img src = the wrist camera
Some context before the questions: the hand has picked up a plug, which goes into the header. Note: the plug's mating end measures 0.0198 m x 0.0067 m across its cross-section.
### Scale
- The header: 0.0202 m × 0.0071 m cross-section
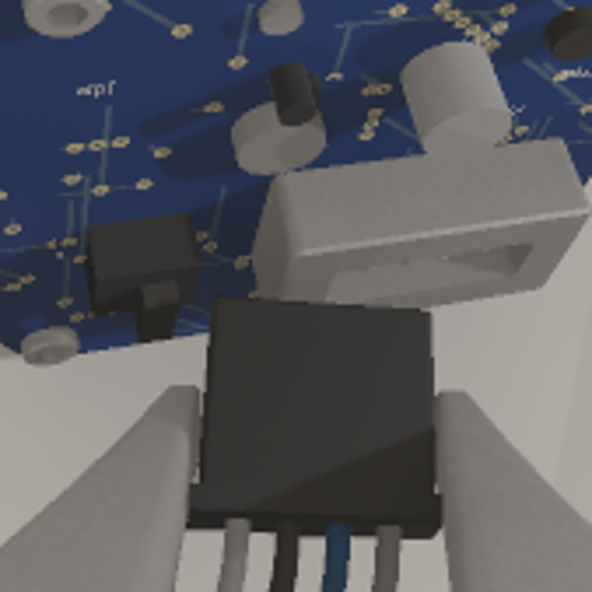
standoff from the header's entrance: 2.8 mm
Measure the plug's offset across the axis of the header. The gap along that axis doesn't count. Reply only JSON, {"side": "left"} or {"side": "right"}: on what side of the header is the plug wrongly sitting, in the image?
{"side": "left"}
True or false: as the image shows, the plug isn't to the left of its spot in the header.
False
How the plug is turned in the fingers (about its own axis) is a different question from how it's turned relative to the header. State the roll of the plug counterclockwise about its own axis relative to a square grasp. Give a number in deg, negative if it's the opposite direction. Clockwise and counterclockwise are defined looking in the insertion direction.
-6.4
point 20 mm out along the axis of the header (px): (495, 481)
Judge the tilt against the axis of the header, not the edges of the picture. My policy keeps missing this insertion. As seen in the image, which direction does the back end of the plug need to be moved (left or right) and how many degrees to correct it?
Right, 15.2 degrees
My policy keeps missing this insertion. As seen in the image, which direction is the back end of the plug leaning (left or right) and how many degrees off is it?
Left, 15.2 degrees
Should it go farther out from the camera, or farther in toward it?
Farther out from the camera, 4.8 mm.
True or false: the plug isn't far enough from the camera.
True
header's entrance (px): (429, 274)
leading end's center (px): (319, 315)
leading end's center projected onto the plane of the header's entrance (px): (312, 288)
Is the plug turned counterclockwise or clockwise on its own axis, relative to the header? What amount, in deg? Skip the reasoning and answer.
3.5 deg counterclockwise
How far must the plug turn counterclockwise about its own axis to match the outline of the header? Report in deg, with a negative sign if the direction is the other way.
-3.5
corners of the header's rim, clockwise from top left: (335, 272), (536, 241), (515, 275), (322, 307)
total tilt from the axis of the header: 15.2 deg
